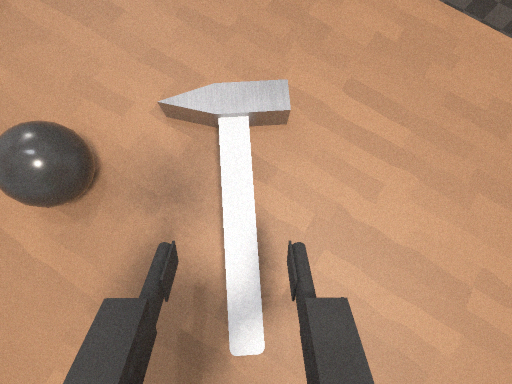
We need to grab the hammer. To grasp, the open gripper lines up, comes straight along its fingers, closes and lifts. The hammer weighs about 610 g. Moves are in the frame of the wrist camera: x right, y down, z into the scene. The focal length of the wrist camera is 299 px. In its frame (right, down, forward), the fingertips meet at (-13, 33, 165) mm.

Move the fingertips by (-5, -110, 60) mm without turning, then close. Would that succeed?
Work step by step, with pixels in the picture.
Open fingertips: (192, 88) and (273, 89)
Their height above the table: 53 mm
Way in: clear.
Between the pads: nothing. They close 27 mm short of it.
Answer: No.

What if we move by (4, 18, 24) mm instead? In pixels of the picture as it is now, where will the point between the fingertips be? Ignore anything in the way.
(242, 271)

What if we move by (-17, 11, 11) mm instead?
(204, 265)

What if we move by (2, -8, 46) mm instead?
(241, 226)
